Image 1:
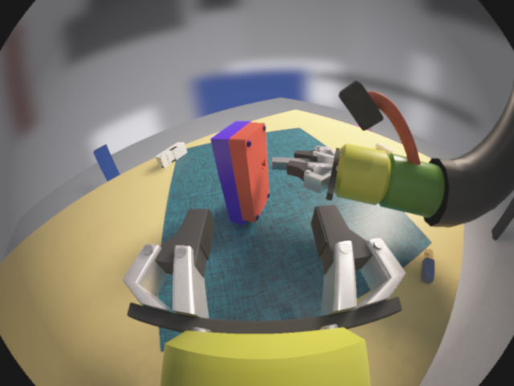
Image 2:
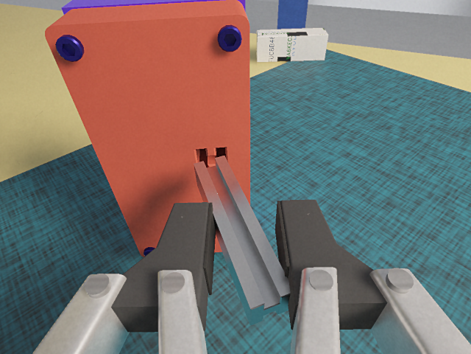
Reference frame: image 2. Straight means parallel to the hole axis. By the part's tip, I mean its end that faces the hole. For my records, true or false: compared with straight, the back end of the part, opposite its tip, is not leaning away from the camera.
False
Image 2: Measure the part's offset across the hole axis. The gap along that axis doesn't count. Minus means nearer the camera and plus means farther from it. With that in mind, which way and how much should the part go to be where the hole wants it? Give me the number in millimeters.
+4.3 mm
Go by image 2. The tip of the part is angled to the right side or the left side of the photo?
It is angled to the left side.
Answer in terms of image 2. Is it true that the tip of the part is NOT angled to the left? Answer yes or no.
no
